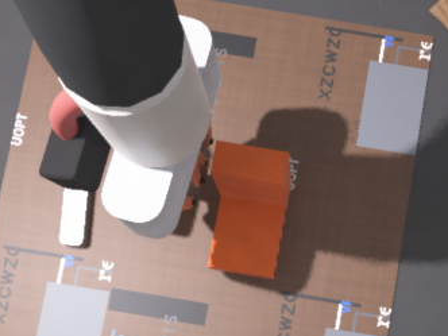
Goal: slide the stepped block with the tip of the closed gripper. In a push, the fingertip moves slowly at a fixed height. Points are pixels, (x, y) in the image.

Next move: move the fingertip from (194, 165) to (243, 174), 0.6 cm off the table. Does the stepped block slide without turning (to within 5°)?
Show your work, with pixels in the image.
In the image, it goes mostly right.
The center of mass is at (251, 194). Projected to the push's height, it's at (254, 202).
The push's line passes above the center of mass.
Pushing right, above the center of mass, turns it clockwise.
Answer: No.
